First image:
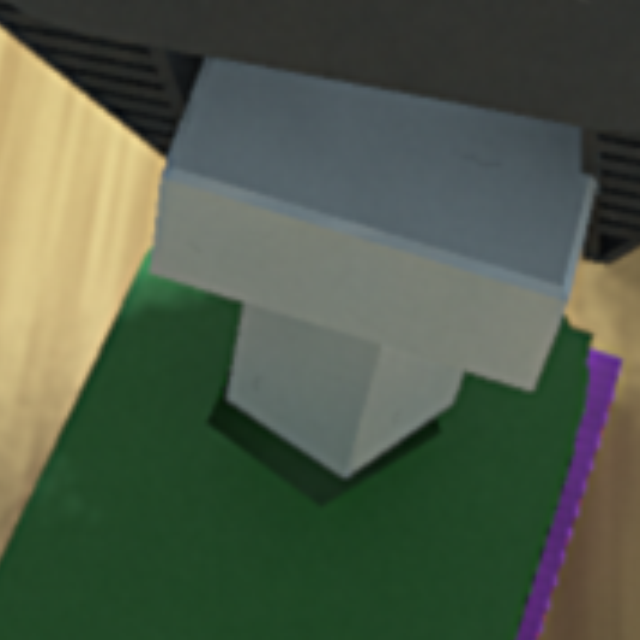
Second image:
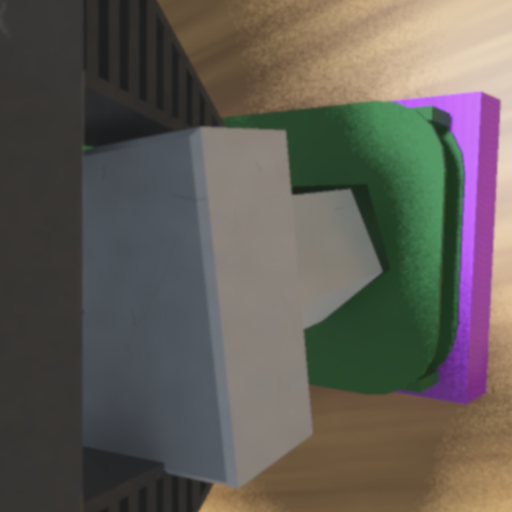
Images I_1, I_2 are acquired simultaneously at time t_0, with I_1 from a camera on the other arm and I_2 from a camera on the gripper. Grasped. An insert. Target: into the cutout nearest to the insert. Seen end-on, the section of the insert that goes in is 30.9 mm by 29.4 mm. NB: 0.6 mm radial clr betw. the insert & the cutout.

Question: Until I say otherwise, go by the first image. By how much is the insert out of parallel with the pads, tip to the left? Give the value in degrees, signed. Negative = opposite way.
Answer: 10

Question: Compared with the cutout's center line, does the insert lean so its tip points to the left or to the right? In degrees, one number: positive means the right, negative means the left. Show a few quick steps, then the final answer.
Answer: Tip at (337, 371)
50 mm back along its center line: (388, 174)
If it were straight, that would be at (351, 163)
The difference has a component of 37.6 px to the right
At about 8.32 px/mm, that's 37.6 / 8.32 = 4.5 mm
Its back end leans asin(4.5 / 50) = 5° that way, so its tip points to the left
So: -5

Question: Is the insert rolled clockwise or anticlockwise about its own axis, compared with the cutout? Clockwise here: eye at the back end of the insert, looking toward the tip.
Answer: anticlockwise

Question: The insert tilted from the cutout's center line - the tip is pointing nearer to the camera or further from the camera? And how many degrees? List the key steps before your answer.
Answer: Tip at (337, 371)
50 mm back along its center line: (388, 174)
If it were straight, that would be at (351, 163)
The difference has a component of 7.6 px nearer to the camera
At about 6.93 px/mm, that's 7.6 / 6.93 = 1.1 mm
Its back end leans asin(1.1 / 50) = 1° that way, so its tip points further from the camera
So: further, 1°

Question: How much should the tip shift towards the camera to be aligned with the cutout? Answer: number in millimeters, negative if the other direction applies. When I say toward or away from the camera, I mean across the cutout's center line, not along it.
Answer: 0.6
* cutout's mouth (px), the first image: (324, 393)
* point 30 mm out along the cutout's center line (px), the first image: (331, 278)
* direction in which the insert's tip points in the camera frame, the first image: [-0.11, 0.61, 0.78]
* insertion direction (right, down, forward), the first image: [-0.02, 0.64, 0.77]
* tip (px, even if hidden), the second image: (318, 250)
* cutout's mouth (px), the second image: (325, 244)
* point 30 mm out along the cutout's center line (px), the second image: (256, 247)
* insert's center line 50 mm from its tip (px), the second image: (182, 286)
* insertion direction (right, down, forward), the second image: [0.60, -0.07, 0.79]
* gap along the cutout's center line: 5.4 mm
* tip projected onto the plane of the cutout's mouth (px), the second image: (328, 249)
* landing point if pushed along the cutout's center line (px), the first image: (336, 390)

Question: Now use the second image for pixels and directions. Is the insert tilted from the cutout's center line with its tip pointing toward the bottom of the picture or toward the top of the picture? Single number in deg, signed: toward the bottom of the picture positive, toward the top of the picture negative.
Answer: -5
